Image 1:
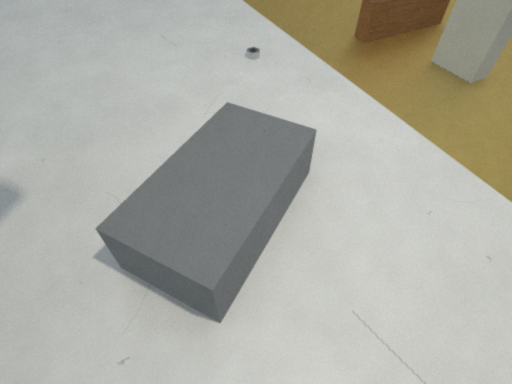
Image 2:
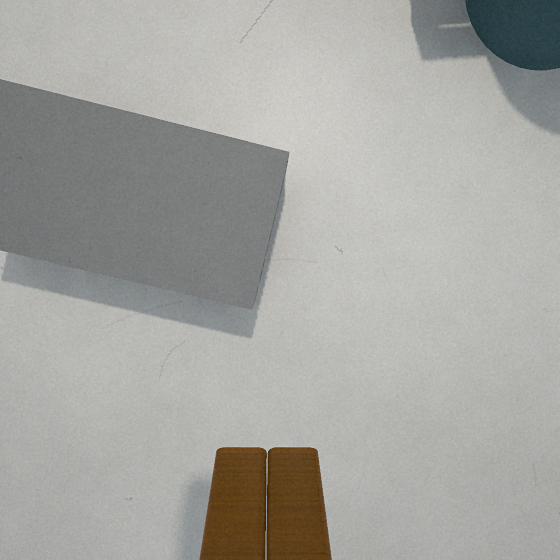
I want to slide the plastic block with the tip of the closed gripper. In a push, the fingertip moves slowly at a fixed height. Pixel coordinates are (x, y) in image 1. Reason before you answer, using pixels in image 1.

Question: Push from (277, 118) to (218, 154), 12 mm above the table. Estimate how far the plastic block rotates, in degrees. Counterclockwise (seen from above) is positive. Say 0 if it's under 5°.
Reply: Center of mass: (224, 194)
Looking along the push, its line passes 34 mm right of the center of mass.
Pushing on the right turns it counterclockwise.
Answer: 21
